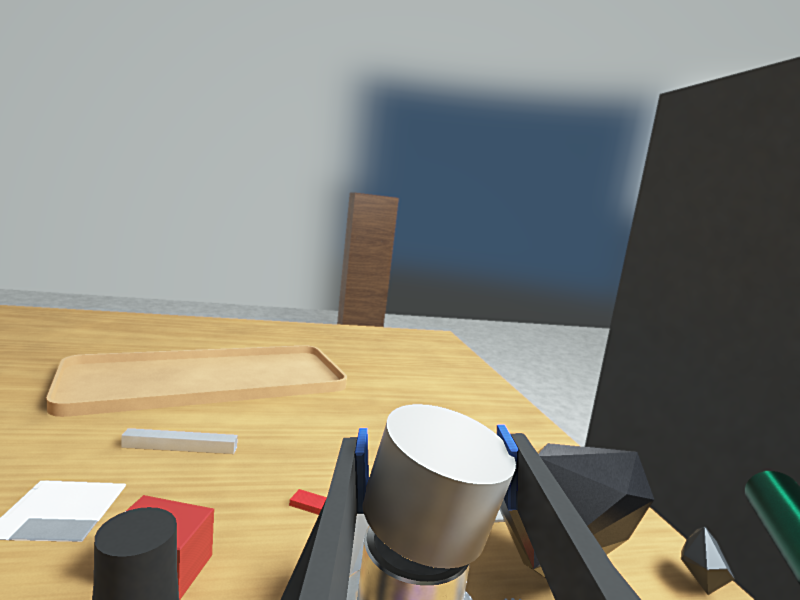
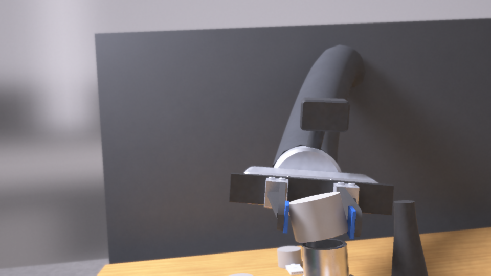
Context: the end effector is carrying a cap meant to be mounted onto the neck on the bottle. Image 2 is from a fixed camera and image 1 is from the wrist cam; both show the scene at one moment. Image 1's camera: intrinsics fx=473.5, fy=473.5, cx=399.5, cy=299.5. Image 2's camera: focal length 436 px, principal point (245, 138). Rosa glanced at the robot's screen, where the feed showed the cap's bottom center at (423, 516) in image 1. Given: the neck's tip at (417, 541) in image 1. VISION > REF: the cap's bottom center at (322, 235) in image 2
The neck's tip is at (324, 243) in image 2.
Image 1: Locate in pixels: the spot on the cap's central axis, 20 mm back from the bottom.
(448, 447)
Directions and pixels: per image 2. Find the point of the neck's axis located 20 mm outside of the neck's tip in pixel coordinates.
(321, 209)
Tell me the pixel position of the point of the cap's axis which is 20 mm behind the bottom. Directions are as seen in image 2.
(314, 201)
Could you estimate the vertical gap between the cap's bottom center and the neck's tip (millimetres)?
5.5 mm
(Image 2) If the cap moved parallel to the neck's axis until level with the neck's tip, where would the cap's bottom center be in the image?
(322, 244)
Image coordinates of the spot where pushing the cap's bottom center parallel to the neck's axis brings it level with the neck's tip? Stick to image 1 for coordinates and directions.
(420, 535)
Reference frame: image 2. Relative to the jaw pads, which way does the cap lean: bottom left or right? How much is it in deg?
Right, 17 degrees
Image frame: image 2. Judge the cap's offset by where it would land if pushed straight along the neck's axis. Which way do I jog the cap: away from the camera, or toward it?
away
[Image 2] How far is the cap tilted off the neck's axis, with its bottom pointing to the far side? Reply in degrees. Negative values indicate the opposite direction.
-2
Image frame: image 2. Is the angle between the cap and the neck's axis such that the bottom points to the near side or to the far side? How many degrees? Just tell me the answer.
Near side, 2 degrees
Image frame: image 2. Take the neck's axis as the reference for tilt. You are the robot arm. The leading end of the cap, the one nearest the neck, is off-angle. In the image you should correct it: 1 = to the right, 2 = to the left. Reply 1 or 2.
2
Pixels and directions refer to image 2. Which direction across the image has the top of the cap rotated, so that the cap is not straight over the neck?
Left
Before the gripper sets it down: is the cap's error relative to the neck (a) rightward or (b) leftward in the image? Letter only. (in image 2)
b
